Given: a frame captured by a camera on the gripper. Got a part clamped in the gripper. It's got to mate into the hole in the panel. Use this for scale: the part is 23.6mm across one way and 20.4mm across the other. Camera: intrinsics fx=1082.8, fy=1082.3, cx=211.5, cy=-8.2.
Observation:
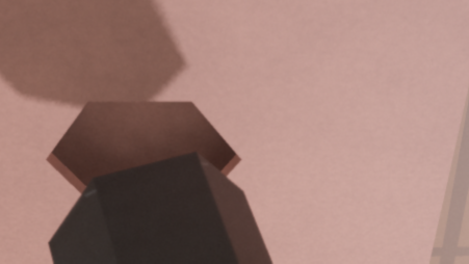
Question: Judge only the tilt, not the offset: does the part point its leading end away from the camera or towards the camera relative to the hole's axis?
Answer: towards
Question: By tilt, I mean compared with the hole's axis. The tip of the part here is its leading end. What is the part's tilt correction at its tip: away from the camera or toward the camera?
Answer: The tip needs 3° away from the camera.
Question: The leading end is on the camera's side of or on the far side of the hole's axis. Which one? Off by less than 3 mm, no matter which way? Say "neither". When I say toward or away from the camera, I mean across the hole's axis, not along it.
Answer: camera's side
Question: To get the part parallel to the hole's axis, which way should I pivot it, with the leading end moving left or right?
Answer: right
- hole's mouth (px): (143, 159)
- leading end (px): (147, 216)
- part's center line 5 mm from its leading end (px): (159, 252)
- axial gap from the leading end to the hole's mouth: 13.6 mm
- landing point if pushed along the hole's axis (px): (152, 128)
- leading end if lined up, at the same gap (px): (138, 247)
